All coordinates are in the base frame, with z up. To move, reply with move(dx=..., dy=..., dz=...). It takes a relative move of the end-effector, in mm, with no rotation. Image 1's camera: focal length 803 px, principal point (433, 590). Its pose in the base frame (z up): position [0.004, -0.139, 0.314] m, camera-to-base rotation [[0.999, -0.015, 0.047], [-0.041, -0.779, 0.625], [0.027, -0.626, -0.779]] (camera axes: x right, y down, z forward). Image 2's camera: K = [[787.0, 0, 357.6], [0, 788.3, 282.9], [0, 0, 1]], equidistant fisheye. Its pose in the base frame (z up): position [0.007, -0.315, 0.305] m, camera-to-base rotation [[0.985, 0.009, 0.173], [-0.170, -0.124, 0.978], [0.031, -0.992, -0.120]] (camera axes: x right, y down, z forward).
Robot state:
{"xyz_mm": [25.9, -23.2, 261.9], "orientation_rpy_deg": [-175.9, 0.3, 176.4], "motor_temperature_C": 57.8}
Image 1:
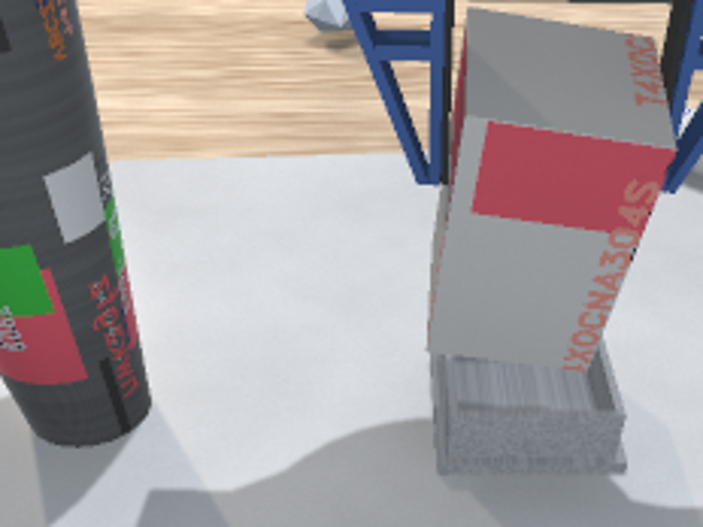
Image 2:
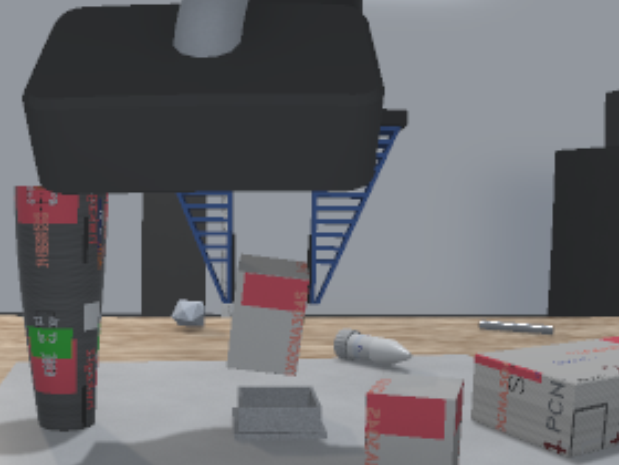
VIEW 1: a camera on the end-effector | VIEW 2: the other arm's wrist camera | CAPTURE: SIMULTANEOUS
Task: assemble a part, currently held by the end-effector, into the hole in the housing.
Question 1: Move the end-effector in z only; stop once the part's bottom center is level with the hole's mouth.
move(dx=0.0, dy=0.0, dz=-17.2)
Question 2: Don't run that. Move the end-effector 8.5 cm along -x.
move(dx=-85.0, dy=0.0, dz=0.0)
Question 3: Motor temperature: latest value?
57.8 C
